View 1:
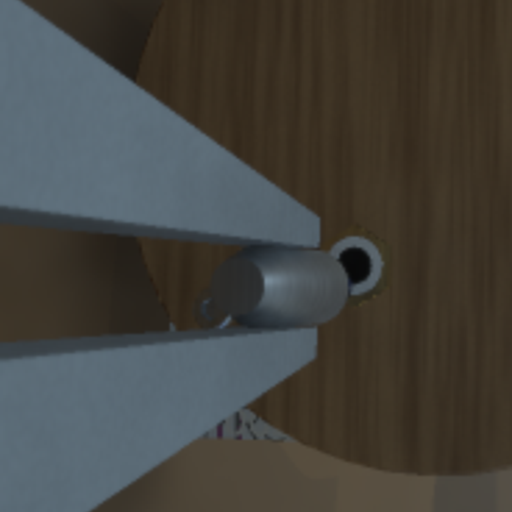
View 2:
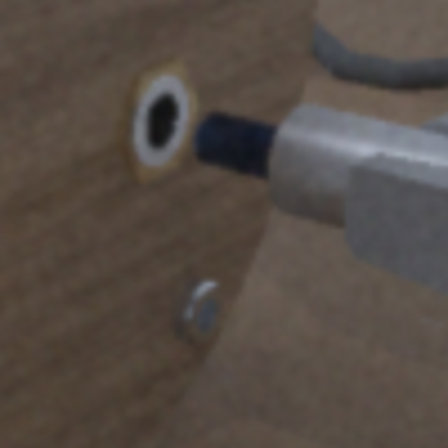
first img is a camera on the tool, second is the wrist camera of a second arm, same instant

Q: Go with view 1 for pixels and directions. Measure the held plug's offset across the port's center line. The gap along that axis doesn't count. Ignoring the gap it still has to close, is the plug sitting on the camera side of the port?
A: No

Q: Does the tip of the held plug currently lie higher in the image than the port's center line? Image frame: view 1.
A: no

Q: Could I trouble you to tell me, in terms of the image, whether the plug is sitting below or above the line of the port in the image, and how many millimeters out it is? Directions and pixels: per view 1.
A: Below, 3 mm
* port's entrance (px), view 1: (353, 265)
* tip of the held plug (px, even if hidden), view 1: (336, 287)
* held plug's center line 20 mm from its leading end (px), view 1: (290, 286)
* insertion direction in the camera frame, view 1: [0.17, 0.09, 0.98]
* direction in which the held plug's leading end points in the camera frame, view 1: [0.17, 0.09, 0.98]
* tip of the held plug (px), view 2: (203, 135)
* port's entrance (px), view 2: (161, 120)
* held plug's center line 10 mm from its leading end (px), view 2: (289, 157)
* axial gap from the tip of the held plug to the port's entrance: 3 mm
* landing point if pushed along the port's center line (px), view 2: (181, 130)
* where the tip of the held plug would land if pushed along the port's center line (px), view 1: (341, 287)
